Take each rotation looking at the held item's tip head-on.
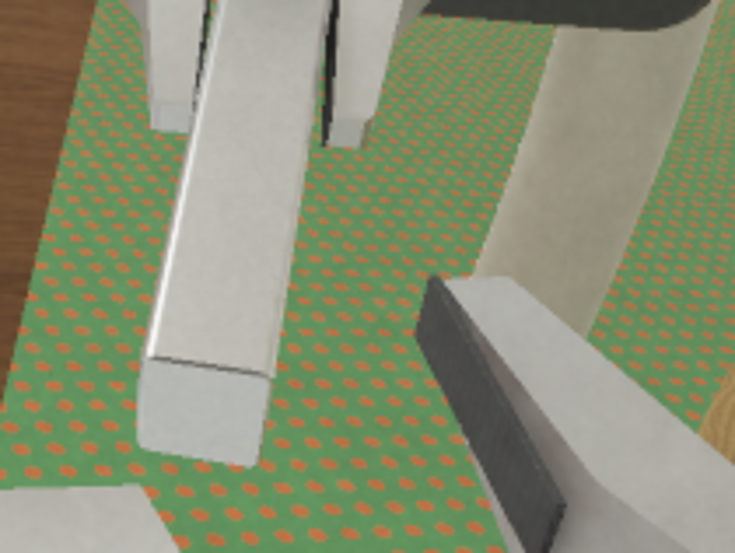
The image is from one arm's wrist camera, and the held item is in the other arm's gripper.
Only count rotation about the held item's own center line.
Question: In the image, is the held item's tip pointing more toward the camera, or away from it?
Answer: Toward
